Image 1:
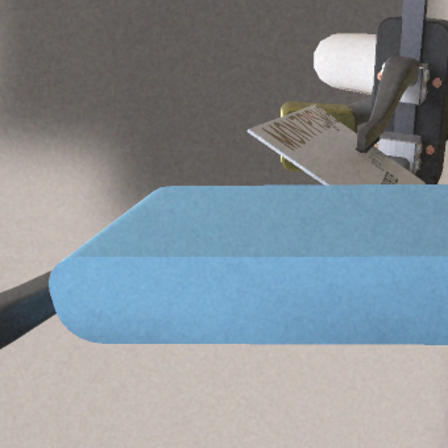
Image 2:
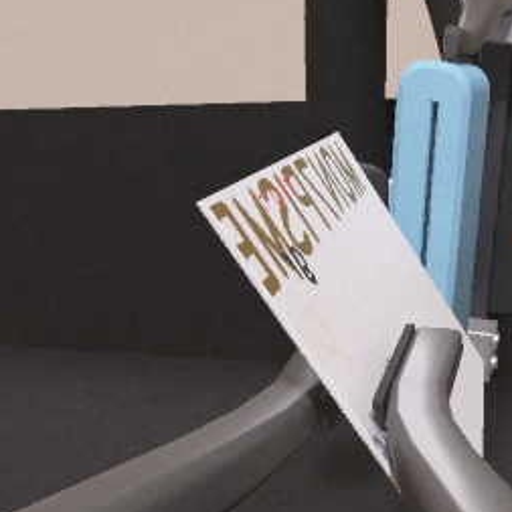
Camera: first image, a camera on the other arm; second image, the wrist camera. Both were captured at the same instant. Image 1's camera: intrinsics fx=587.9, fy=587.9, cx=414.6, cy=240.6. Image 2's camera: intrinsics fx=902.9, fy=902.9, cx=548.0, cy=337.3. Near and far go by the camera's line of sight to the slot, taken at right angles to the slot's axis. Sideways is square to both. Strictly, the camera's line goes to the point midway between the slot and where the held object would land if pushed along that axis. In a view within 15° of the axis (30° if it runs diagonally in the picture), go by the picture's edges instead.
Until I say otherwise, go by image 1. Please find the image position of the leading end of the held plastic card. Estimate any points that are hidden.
[334, 190]
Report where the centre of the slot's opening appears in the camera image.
[311, 220]
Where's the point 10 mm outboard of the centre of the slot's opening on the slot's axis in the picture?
[319, 204]
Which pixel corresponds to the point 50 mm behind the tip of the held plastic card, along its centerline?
[359, 159]
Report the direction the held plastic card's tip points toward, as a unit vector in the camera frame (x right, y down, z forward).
[-0.04, 0.30, -0.95]
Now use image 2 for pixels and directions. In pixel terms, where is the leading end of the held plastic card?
[412, 252]
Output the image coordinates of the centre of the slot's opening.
[425, 225]
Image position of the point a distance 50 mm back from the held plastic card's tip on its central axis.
[385, 323]
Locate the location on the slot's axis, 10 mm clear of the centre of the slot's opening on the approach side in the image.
[416, 233]
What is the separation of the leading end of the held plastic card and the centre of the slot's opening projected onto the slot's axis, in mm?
26.8 mm
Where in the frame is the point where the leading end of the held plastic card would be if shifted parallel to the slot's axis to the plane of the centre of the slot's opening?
[435, 230]
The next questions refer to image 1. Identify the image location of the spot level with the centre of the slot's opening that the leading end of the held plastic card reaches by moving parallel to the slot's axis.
[315, 230]
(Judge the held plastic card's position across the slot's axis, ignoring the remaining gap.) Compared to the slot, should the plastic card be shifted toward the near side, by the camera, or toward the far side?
Toward the near side, 1.7 mm.
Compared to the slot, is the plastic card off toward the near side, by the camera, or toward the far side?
Toward the far side, 1.7 mm.
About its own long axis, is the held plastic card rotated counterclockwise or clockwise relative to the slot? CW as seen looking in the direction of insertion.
Counterclockwise
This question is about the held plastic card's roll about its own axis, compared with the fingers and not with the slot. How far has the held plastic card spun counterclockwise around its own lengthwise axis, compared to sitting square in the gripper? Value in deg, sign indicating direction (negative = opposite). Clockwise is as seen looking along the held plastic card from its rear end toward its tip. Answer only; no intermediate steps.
+30
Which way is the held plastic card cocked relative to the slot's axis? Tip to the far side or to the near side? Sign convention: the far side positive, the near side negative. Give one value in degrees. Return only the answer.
-6
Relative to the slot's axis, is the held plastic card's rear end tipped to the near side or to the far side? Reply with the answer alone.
Far side
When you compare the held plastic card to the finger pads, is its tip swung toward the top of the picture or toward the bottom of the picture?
Up
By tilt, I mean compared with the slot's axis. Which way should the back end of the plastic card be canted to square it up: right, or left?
It should be canted left.
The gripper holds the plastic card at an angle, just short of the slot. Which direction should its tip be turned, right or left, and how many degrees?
Right, 3 degrees
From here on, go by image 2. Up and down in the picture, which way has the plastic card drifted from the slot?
Down
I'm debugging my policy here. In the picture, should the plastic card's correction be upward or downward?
Upward
